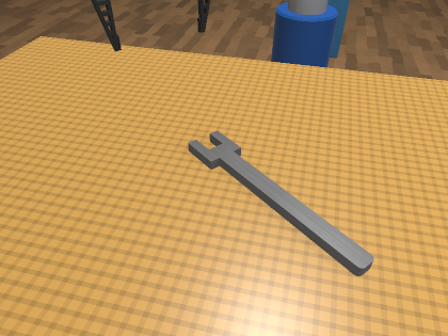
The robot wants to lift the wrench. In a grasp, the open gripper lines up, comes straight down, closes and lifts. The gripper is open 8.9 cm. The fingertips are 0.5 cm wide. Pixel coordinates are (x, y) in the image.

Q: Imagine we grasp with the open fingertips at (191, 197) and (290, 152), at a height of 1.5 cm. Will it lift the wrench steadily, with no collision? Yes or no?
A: No
